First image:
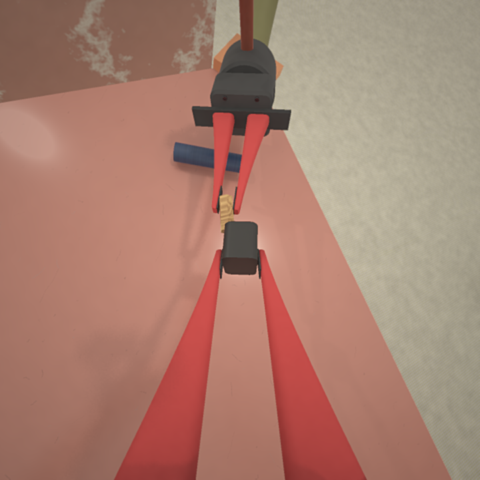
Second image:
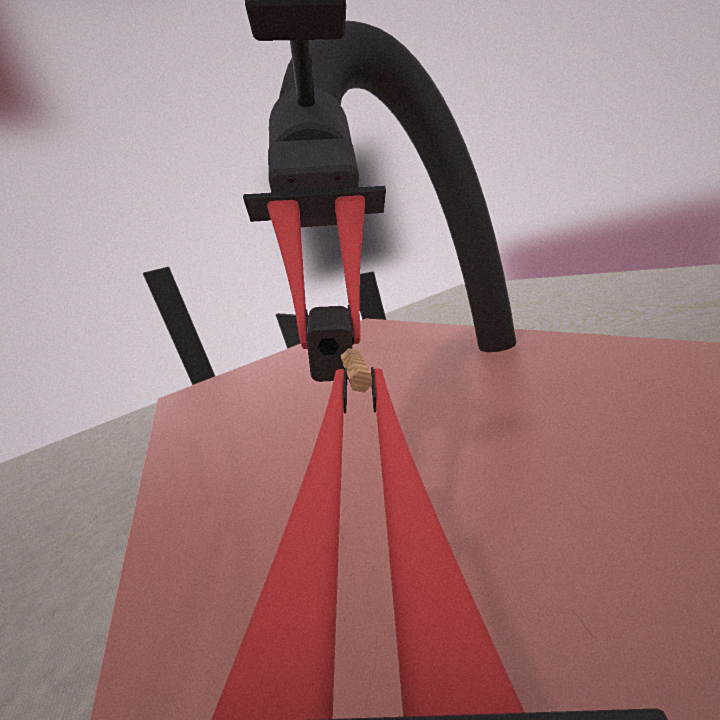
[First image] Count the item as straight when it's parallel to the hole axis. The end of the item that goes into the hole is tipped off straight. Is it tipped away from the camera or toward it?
away
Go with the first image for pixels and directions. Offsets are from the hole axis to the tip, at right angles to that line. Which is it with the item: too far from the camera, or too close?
Too far from the camera, 8.3 mm.
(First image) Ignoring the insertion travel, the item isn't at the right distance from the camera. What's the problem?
It's too far from the camera.
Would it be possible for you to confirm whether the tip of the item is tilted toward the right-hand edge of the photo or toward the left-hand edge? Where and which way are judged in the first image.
It is tilted toward the right-hand edge.
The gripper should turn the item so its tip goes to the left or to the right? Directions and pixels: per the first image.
So the tip goes to the left.
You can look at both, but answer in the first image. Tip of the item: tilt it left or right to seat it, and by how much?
Left by 7°
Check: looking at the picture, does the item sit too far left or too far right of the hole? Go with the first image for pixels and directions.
Too far left
